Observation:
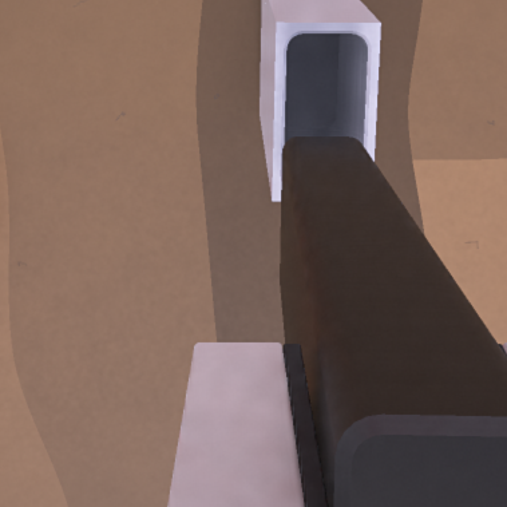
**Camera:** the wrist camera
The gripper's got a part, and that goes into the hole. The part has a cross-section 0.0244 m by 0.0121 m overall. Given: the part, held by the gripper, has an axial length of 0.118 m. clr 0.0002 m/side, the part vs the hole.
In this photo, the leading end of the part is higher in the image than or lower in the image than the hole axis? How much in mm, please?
13.2 mm lower
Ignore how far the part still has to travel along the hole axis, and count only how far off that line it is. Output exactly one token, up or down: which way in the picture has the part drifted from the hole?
down
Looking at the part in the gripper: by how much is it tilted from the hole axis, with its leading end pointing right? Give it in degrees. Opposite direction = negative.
1
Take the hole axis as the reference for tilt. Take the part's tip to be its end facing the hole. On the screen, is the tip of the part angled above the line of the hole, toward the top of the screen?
No
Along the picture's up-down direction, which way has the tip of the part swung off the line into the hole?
Downward
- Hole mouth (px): [325, 114]
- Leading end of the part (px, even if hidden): [321, 217]
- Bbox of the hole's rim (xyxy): [283, 33, 369, 191]
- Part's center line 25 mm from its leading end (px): [332, 254]
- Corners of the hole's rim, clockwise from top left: [287, 33], [369, 34], [361, 191], [283, 190]
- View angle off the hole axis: 13 deg
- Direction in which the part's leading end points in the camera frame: [0.04, -0.20, 0.98]
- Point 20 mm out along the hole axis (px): [337, 144]
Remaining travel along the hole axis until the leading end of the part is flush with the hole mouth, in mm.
Unclear from nearly end-on: about 0 to 16 mm. A look from the side would settle it.
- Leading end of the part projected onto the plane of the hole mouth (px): [315, 196]
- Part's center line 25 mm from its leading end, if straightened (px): [336, 273]
